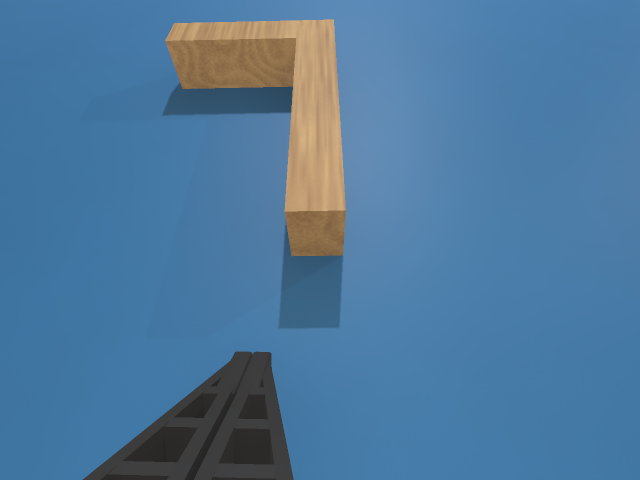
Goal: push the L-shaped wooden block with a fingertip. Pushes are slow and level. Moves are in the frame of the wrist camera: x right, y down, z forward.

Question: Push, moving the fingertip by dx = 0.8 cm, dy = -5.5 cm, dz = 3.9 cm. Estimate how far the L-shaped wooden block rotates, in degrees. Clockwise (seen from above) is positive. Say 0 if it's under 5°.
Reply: 0
